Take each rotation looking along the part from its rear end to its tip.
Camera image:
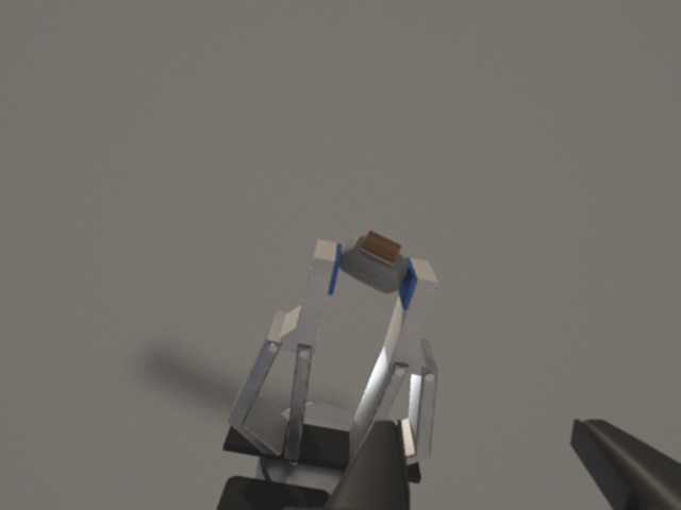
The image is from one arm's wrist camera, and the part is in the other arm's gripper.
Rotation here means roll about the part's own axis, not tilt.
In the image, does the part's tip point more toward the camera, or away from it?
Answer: toward
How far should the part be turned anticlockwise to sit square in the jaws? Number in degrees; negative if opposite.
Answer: -18
